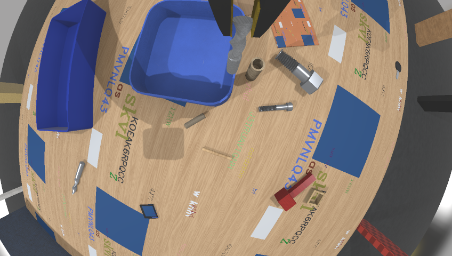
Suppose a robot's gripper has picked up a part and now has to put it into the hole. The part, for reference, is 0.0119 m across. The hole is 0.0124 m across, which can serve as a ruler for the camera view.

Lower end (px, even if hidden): (231, 69)
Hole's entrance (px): (258, 64)
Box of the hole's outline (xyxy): [252, 58, 263, 69]
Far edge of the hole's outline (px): (259, 59)
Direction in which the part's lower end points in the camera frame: [-0.03, -0.06, 1.00]
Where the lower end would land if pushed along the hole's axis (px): (231, 69)
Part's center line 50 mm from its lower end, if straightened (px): (233, 53)
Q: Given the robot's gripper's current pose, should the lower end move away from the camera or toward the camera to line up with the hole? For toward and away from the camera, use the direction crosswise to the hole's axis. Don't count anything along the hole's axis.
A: Away
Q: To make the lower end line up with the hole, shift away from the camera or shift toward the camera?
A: Away
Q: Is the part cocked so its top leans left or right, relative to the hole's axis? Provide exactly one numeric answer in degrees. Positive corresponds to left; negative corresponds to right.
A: -1
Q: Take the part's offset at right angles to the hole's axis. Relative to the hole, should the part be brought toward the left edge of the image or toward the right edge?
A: It should be brought toward the right edge.
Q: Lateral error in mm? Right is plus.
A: -24.9 mm
